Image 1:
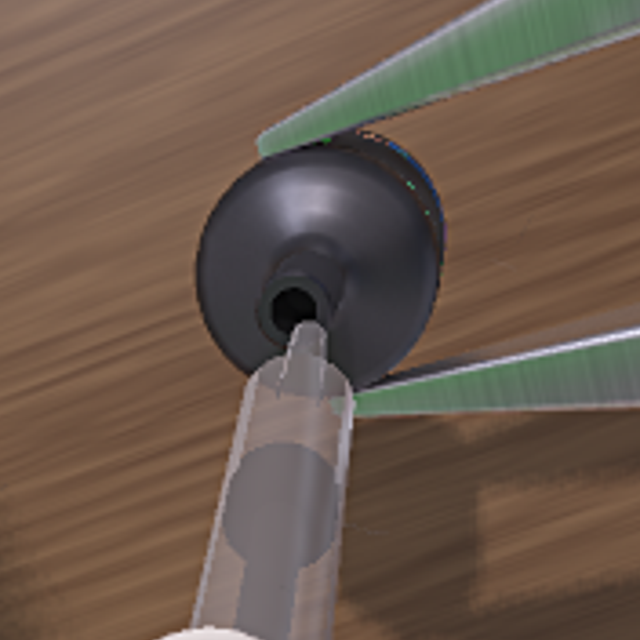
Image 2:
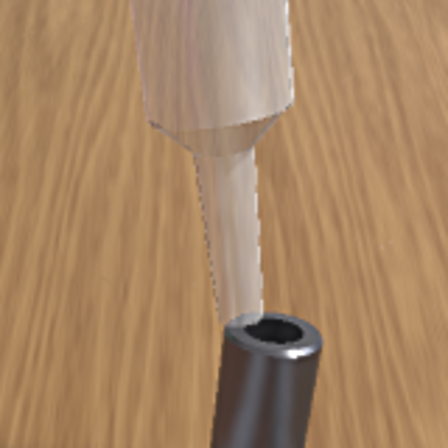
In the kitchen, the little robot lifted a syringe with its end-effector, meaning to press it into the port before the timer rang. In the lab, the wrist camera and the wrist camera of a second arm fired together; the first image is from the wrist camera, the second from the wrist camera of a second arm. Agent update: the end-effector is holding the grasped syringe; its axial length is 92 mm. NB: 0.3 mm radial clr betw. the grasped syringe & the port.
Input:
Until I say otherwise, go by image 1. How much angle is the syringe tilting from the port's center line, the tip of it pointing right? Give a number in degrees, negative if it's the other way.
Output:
-3

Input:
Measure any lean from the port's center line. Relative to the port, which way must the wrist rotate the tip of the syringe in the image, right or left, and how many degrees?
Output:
Right, 3 degrees

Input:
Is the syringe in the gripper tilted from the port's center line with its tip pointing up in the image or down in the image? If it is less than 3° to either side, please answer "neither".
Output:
Up

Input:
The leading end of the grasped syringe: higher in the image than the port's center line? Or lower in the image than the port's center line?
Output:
Lower

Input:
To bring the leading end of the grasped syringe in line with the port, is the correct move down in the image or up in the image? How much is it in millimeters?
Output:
Up, 3 mm

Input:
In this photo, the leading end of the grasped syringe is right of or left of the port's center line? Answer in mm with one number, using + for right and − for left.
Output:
2

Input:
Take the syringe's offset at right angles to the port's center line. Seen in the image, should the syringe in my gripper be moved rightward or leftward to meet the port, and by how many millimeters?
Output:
Leftward, 2 mm
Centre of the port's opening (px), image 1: (293, 311)
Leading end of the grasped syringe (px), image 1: (309, 337)
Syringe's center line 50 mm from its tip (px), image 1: (271, 571)
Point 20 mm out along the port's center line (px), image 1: (270, 348)
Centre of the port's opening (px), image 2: (273, 330)
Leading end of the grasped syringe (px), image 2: (240, 317)
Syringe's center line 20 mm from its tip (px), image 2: (216, 75)
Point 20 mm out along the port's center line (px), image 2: (307, 94)
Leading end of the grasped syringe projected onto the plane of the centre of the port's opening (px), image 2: (238, 332)
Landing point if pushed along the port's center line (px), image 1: (310, 335)

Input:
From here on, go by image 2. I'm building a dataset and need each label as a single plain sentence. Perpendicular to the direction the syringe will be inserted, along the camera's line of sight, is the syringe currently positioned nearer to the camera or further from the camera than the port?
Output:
It is positioned nearer to the camera.

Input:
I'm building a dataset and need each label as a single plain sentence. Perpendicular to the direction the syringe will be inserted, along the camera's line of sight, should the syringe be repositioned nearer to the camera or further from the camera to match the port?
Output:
It should be repositioned further from the camera.
